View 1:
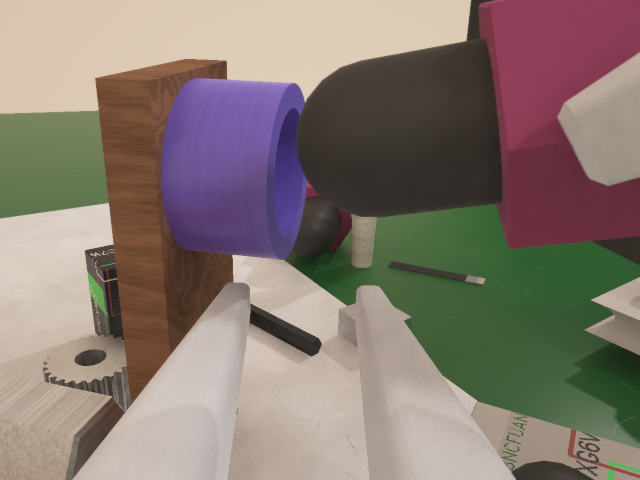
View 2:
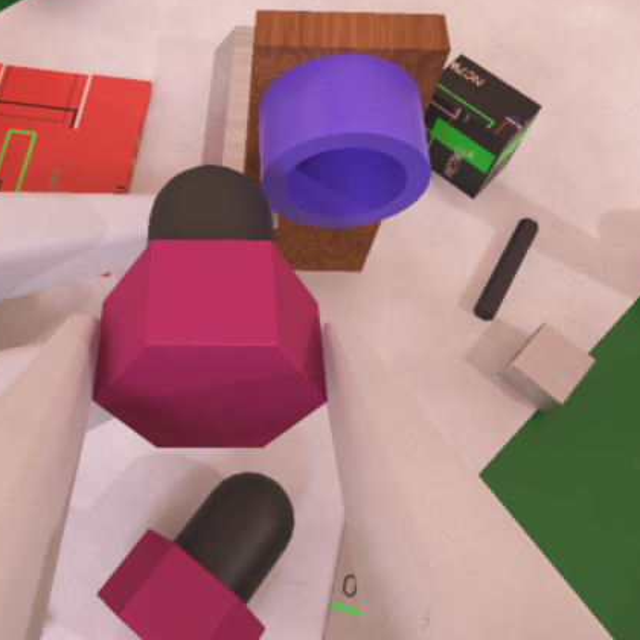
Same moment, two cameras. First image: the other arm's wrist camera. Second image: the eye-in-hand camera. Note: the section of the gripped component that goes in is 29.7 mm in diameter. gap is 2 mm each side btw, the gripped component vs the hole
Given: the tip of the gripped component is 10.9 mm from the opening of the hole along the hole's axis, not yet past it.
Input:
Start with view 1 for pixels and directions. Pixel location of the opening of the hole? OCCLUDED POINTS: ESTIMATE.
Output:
x=290, y=173
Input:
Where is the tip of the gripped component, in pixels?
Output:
x=300, y=151
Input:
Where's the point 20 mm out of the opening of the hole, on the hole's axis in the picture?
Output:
x=365, y=178
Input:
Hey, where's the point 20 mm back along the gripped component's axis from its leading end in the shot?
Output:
x=402, y=135
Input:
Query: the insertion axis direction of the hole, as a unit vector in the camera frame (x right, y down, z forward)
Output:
[-0.98, -0.10, 0.18]
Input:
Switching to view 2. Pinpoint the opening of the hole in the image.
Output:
x=344, y=184
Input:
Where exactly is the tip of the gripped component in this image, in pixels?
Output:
x=210, y=184
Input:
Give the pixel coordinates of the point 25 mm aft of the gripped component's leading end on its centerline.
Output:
x=210, y=260
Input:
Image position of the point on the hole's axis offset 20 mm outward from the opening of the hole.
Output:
x=349, y=248
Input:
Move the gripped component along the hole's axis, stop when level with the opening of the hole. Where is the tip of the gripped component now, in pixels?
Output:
x=211, y=149
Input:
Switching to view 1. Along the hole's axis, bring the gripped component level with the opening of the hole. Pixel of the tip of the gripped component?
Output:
x=247, y=147
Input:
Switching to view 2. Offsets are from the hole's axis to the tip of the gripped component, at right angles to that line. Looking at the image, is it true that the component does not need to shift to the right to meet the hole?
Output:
No
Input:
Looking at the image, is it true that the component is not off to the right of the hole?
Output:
Yes
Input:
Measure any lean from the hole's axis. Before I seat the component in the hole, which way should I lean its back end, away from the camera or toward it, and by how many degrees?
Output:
Away from the camera, by 12 degrees.
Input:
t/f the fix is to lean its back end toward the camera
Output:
false
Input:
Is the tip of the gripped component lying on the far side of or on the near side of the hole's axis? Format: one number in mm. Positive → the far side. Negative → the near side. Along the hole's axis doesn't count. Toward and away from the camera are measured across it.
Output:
-19
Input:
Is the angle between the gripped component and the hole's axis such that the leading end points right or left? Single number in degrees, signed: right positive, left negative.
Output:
-2
